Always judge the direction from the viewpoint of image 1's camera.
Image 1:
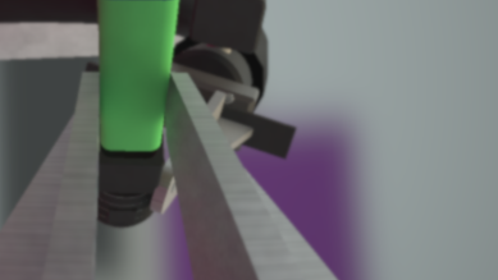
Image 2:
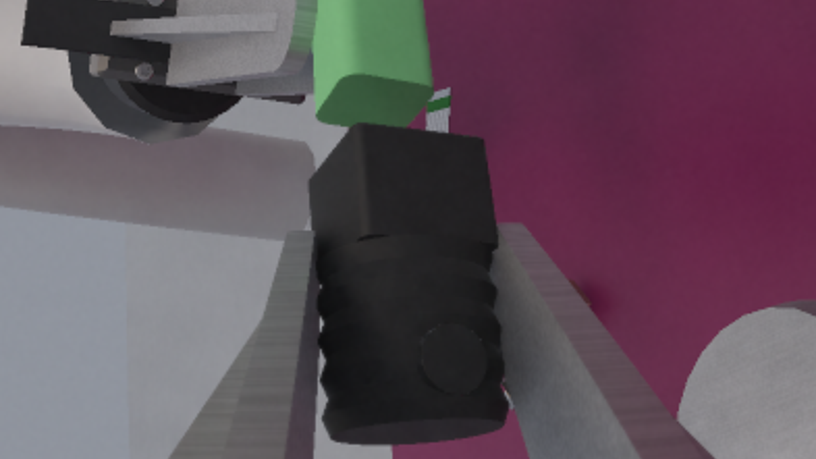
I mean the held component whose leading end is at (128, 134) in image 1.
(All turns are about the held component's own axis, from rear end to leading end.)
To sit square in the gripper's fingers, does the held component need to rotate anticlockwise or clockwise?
Clockwise
